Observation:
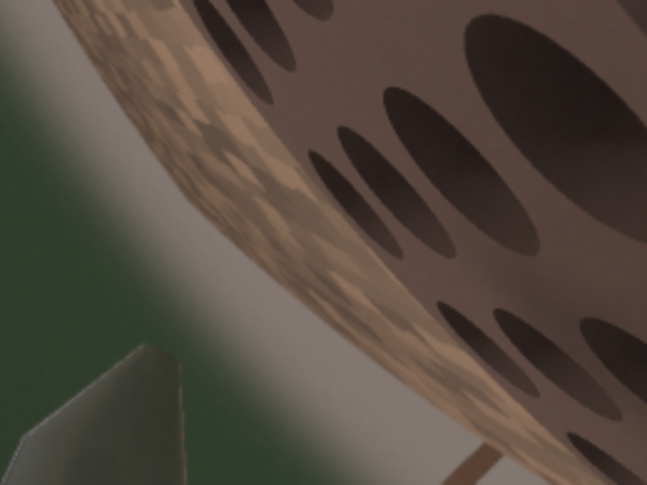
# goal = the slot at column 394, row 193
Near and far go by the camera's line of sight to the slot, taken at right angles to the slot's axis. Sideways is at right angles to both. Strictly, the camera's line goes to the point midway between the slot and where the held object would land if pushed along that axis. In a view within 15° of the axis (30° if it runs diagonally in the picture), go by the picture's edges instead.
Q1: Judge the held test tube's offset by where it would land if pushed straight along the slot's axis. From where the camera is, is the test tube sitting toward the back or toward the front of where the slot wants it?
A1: front
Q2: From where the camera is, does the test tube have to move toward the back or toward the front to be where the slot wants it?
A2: back
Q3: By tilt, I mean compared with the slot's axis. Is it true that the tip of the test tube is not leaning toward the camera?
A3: Yes
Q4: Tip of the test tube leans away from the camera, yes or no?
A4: Yes
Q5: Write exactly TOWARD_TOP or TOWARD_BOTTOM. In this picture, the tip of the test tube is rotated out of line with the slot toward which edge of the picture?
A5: TOWARD_TOP
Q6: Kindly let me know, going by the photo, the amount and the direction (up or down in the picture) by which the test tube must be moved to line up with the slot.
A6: Down, 2.6 mm
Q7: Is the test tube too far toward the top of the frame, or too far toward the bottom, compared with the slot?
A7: Too far toward the top
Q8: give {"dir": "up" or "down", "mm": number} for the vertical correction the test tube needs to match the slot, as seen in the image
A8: {"dir": "down", "mm": 2.6}
